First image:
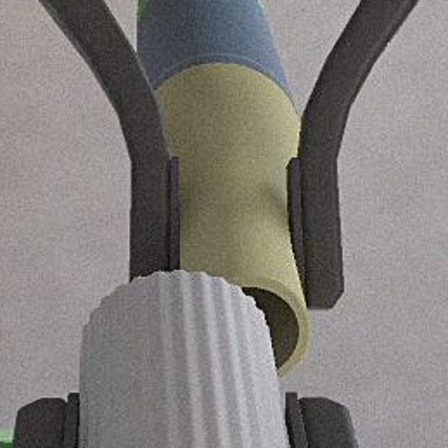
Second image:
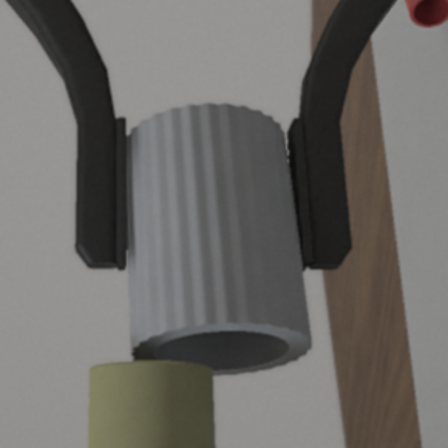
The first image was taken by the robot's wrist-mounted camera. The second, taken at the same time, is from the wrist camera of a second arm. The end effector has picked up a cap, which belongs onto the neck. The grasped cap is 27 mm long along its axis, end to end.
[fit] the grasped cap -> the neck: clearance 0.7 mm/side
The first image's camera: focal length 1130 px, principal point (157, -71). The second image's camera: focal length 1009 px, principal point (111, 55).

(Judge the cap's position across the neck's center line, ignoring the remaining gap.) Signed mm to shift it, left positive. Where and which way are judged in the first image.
-8.1 mm

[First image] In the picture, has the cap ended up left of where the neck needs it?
Yes

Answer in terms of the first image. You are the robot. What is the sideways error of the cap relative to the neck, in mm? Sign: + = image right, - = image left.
-8.1 mm

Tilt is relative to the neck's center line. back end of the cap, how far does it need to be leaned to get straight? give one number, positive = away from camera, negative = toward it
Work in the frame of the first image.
-9°

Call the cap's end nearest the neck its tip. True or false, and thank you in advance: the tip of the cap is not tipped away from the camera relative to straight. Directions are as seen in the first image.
True
